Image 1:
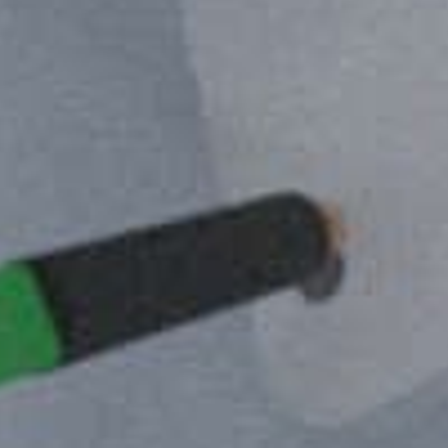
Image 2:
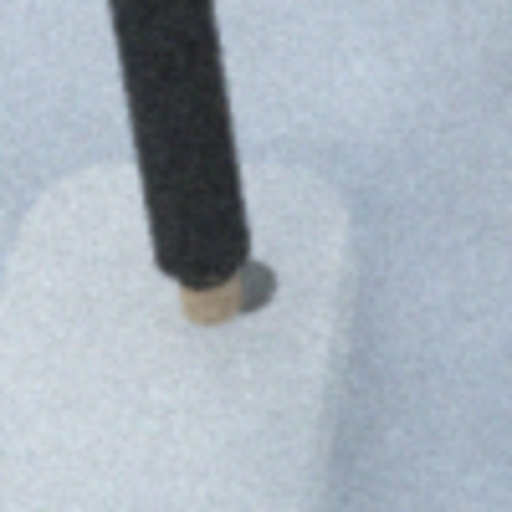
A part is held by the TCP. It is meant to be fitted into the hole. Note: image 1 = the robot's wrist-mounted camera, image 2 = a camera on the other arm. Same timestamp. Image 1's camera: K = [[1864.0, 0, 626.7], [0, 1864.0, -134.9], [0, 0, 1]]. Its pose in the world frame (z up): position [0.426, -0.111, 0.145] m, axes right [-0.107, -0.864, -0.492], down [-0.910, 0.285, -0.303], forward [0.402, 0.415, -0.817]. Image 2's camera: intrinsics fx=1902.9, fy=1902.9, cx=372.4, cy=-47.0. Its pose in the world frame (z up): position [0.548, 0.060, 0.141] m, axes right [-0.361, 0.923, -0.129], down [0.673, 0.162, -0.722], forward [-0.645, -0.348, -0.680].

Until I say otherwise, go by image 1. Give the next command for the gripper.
Swing the part's tail end 15 degrees up in the image and 12 degrees away from the camera, pivoting on its tip. Move the part 3.8 mm down in the image. Then slide it straight in.

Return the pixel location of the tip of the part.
(322, 228)

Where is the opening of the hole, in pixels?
(319, 271)

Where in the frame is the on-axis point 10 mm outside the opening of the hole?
(248, 257)

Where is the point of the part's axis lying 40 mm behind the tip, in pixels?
(47, 311)

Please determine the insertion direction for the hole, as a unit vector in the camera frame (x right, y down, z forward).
[0.49, 0.30, 0.82]

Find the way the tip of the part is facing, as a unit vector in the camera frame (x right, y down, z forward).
[0.34, 0.03, 0.94]

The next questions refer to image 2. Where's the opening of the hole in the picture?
(244, 286)

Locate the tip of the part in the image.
(212, 309)

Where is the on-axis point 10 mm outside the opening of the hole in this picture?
(223, 215)

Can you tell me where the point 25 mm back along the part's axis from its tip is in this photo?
(170, 54)

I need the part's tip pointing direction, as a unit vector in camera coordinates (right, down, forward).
[0.11, 0.91, 0.41]

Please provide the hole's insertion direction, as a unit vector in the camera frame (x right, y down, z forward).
[0.13, 0.72, 0.68]

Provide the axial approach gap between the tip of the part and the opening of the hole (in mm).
0.9 mm

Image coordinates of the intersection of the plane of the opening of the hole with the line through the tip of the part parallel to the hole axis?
(214, 315)

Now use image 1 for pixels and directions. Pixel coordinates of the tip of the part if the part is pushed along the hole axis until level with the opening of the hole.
(328, 229)

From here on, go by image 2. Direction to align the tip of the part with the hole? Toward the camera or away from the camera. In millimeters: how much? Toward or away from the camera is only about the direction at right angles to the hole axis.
away, 2.1 mm

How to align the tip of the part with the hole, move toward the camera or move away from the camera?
away
